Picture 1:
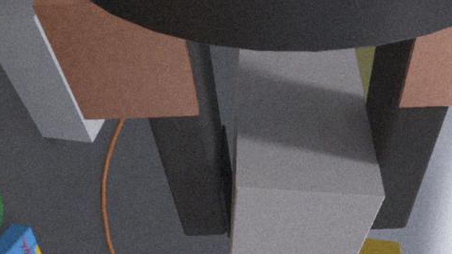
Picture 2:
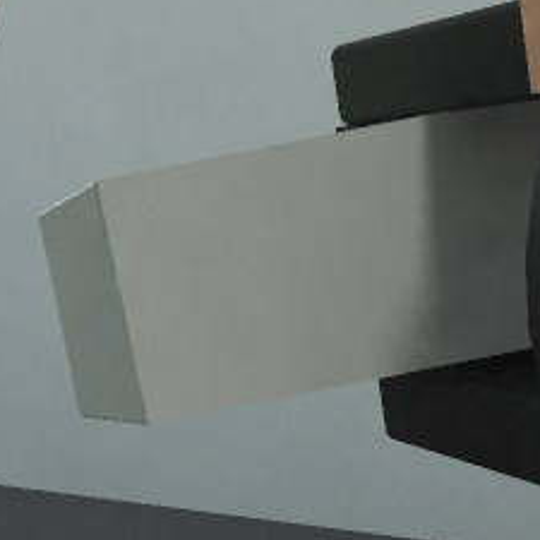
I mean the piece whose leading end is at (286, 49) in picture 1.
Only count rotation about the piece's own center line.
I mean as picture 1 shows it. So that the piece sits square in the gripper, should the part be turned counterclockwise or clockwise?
Counterclockwise
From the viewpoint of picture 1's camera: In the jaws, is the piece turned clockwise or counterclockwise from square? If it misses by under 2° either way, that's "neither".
Clockwise
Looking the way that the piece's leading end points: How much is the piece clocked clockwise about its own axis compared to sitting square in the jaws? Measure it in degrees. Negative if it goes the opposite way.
8
